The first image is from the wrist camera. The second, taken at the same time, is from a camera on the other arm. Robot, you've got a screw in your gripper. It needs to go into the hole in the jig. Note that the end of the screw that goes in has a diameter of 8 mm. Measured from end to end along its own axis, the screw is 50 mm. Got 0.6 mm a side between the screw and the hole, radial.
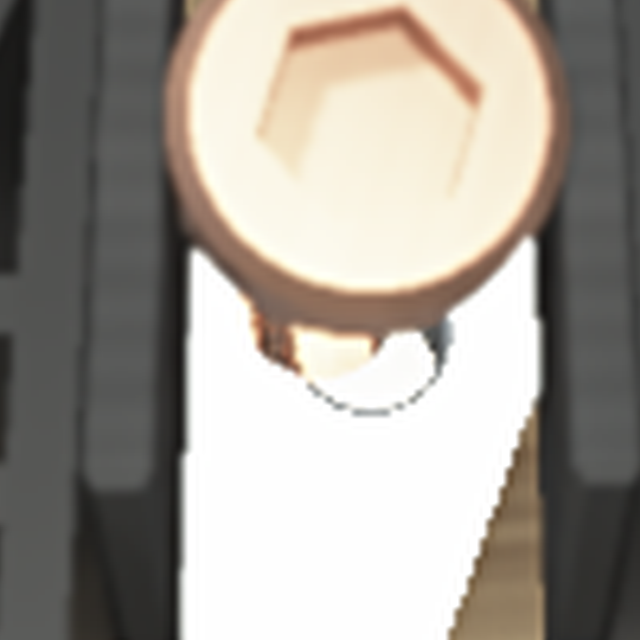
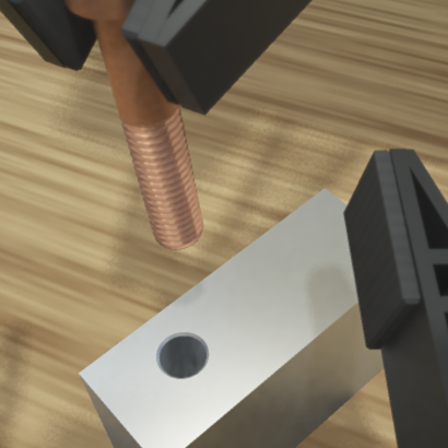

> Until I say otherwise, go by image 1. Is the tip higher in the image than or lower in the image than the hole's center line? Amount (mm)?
lower, 2 mm

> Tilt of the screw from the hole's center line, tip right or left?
left

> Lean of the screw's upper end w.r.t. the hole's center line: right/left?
right

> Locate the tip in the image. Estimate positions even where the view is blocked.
[316, 299]

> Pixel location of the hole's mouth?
[370, 333]

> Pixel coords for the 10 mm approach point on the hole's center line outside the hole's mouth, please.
[371, 315]

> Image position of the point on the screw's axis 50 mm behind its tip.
[370, 113]

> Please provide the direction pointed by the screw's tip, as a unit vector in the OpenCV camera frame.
[-0.17, 0.11, 0.98]

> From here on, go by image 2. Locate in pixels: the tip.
[178, 230]

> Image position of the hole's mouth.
[182, 355]

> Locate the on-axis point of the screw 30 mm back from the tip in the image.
[141, 75]

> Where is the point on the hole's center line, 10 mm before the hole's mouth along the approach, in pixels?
[176, 328]

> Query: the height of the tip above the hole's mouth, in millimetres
38 mm

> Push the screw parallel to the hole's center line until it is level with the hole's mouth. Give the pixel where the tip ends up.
[200, 351]

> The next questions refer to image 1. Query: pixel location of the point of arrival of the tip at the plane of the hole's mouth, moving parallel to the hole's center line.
[327, 370]
